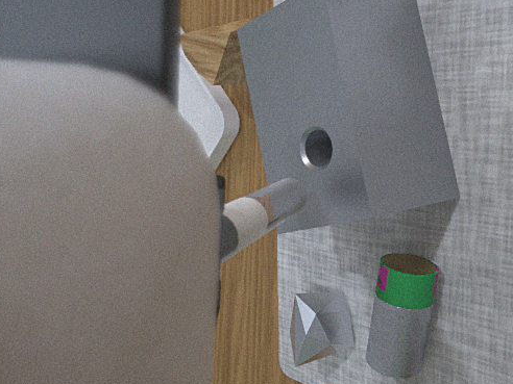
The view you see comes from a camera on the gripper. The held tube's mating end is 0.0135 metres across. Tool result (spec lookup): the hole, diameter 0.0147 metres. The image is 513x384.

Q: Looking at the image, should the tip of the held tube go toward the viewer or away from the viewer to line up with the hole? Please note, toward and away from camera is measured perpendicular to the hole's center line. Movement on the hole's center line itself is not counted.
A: toward
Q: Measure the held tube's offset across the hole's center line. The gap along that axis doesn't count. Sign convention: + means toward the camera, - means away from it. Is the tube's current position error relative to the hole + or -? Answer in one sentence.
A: The error is -.
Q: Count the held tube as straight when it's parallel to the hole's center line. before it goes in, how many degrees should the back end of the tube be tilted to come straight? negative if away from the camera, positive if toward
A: -30°
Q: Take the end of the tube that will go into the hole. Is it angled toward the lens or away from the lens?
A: Away from the lens
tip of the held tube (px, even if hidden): [290, 195]
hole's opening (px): [315, 148]
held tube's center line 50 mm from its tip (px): [246, 219]
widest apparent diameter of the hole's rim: 38 px
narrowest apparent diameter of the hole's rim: 27 px
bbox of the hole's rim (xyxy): [302, 130, 329, 167]
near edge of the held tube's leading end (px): [305, 192]
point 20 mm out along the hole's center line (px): [278, 152]
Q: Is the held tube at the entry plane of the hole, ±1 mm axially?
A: no
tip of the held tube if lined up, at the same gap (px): [292, 150]
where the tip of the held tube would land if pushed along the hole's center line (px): [313, 191]
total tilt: 30°
